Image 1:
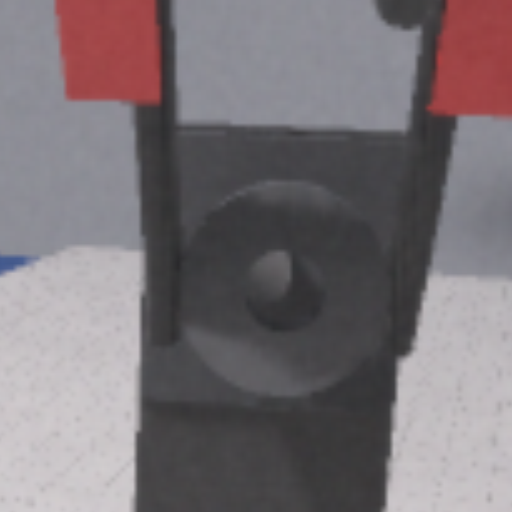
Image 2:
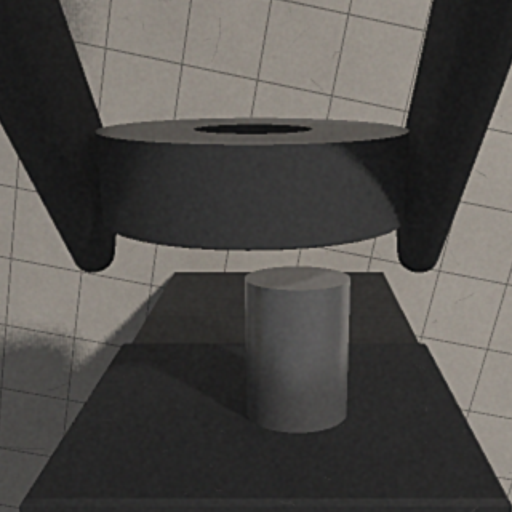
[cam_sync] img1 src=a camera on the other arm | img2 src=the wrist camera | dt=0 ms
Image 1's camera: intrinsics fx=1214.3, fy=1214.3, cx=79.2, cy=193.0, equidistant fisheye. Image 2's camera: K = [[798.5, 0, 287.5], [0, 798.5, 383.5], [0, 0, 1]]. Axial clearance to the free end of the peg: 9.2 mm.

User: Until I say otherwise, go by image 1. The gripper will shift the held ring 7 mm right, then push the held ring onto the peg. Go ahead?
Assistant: Not yet. That move goes the wrong way. Move the held ring 7 mm left. Then slide it straight on.
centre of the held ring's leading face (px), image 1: (284, 282)
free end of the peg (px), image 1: (255, 272)
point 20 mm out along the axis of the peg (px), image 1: (253, 289)
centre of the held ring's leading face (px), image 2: (254, 217)
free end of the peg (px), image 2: (297, 277)
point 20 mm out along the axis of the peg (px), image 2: (297, 143)
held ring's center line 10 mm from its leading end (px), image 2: (253, 149)
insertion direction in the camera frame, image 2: [0.00, 0.94, 0.35]
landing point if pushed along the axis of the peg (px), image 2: (255, 277)
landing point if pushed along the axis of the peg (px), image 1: (283, 275)
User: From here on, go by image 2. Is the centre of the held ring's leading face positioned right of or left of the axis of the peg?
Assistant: left
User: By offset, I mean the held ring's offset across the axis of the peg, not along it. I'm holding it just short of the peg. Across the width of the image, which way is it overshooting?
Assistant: To the left.
